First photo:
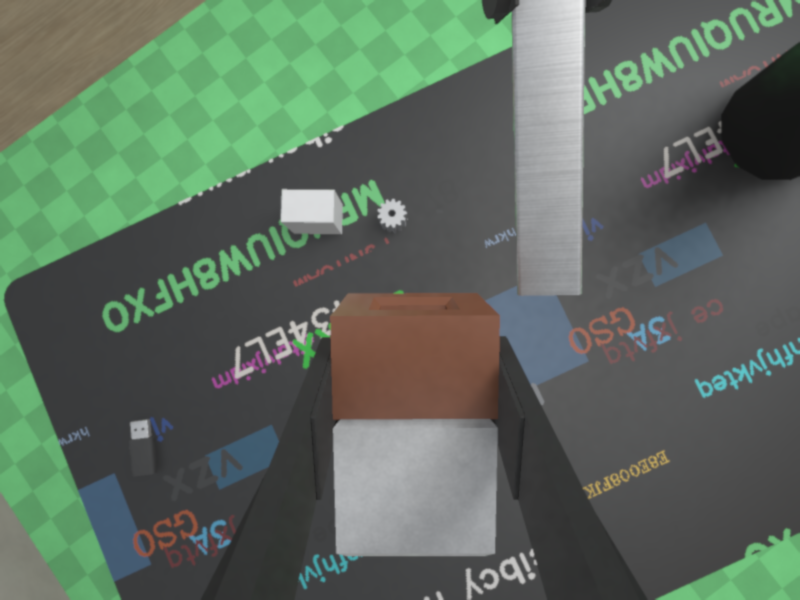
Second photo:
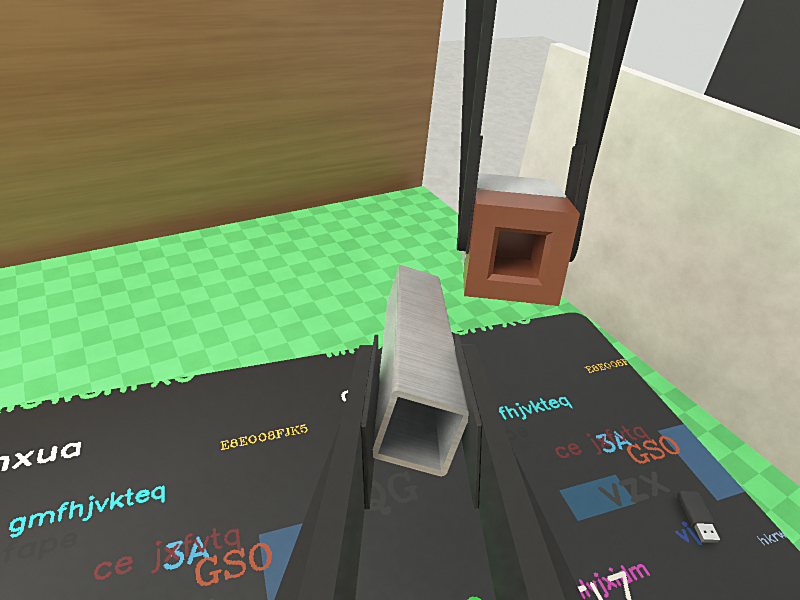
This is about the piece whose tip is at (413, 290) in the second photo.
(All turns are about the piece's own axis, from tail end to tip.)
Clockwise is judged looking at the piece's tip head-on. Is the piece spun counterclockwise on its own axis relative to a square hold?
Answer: yes

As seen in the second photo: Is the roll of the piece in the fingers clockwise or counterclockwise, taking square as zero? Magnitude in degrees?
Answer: 18.4 deg clockwise

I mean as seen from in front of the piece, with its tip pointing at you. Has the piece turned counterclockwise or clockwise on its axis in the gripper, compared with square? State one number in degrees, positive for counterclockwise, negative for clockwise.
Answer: 18.4

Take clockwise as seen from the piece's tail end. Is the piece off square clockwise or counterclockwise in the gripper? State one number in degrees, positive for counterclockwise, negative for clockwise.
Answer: -18.4
